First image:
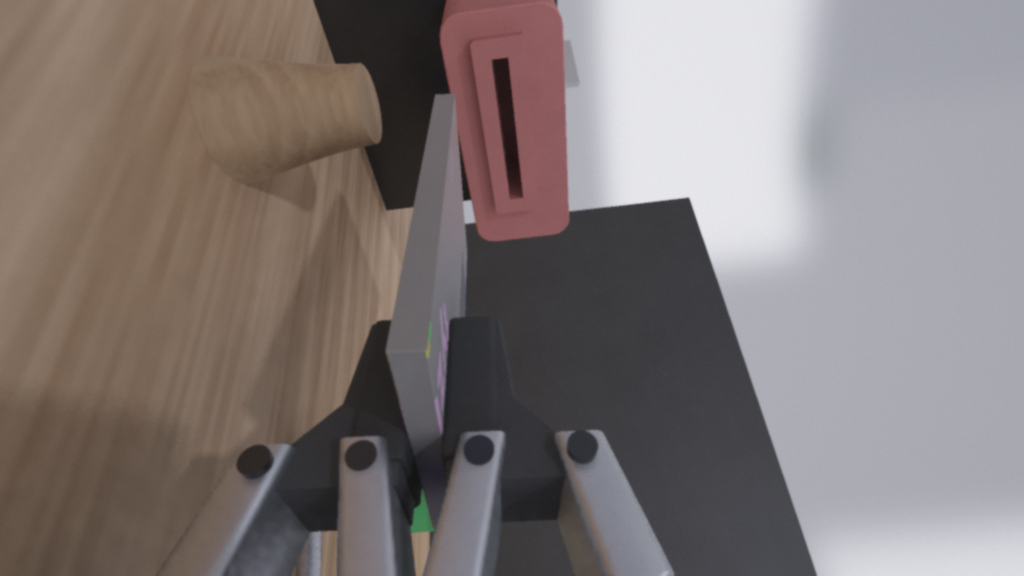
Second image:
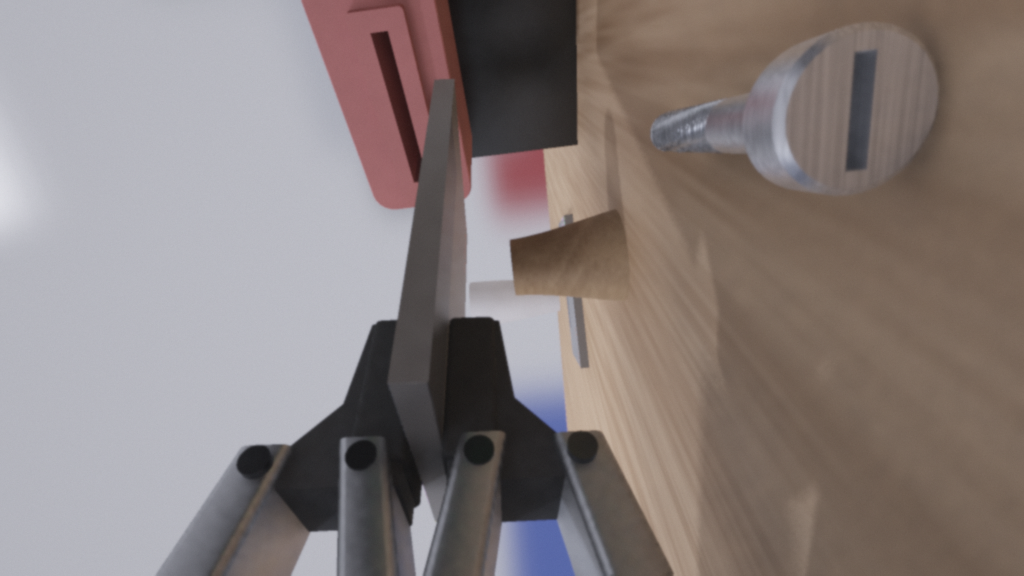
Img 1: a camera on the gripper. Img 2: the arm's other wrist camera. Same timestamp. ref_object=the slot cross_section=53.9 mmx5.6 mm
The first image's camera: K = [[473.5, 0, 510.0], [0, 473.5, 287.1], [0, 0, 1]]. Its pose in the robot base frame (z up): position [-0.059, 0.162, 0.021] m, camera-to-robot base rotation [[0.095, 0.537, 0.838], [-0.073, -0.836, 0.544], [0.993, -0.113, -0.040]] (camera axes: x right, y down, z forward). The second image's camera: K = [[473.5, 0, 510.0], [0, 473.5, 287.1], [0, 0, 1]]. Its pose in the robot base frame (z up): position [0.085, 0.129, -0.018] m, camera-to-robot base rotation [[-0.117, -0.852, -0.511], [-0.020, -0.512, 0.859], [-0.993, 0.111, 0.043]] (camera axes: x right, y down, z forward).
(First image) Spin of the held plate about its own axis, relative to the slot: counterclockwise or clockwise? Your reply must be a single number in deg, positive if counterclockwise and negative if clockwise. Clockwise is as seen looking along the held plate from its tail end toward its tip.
-6
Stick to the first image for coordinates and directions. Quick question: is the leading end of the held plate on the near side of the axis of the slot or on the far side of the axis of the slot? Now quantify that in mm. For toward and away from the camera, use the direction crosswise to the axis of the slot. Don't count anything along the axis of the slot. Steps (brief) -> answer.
The first image: tip at (453, 182), slot at (509, 136)
The second image: tip at (453, 168), slot at (402, 115)
Let g be the gap along the axis, d the offset away from the first image's camera, and s the offset to the right in the first image
s ≈ -18.9 mm
In the first image it looks 11.7 mm out along the axis: 0.43 g + 0.89 d + 0.11 s = 11.7
In the second image it looks 9.5 mm out along the axis: 0.44 g - 0.84 d + 0.32 s = 9.5
Solving: g = 33.8 mm, d = -0.8 mm
=> Near side, 0.8 mm
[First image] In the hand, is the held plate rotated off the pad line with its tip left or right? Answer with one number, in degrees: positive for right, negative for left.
0
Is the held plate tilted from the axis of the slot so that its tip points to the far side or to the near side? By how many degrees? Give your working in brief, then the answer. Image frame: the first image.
Tip at (453, 182)
50 mm back along its center line: (444, 289)
If it were straight, that would be at (444, 294)
The difference has a component of 5.6 px to the near side
At about 3.13 px/mm, that's 5.6 / 3.13 = 1.8 mm
Its tail end leans asin(1.8 / 50) = 2° that way, so its tip points to the far side
=> Far side, 2 deg
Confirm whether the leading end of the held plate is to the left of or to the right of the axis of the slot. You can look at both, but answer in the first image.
Left
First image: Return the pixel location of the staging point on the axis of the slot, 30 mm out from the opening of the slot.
(513, 178)
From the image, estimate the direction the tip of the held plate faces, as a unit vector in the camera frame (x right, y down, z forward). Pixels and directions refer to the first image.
[-0.05, -0.66, 0.75]
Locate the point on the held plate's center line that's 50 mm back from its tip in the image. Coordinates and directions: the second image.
(444, 288)
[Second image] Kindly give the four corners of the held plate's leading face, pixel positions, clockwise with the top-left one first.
(434, 79), (454, 78), (467, 235), (452, 236)
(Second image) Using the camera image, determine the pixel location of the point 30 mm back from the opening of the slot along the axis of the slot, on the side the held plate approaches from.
(390, 158)
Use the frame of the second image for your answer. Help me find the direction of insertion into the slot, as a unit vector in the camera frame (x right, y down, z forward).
[-0.05, -0.70, 0.71]
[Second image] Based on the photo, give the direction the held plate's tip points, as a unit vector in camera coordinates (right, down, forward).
[-0.05, -0.72, 0.69]
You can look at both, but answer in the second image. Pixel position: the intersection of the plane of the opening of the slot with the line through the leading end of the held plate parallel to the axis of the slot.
(456, 118)
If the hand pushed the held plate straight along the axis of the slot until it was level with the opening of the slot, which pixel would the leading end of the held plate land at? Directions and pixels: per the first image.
(456, 133)
